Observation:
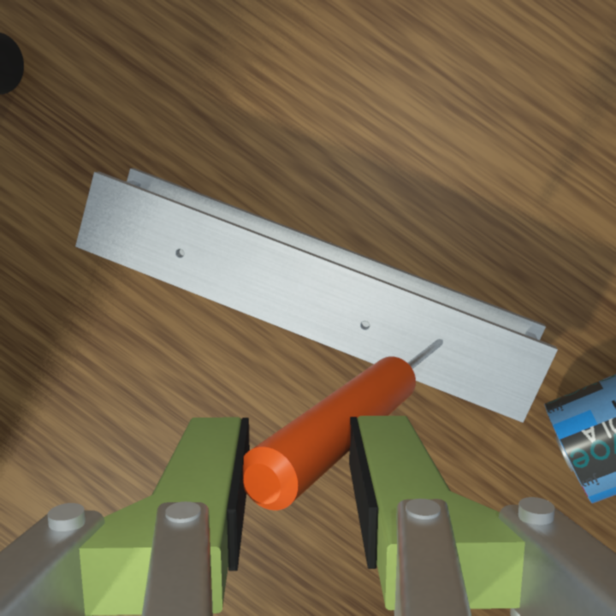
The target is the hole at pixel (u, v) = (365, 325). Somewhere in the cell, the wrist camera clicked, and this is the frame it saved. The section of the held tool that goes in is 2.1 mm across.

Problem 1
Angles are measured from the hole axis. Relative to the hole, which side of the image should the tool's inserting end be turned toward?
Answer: Left

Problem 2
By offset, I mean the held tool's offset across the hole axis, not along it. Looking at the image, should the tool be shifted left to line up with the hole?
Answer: Yes
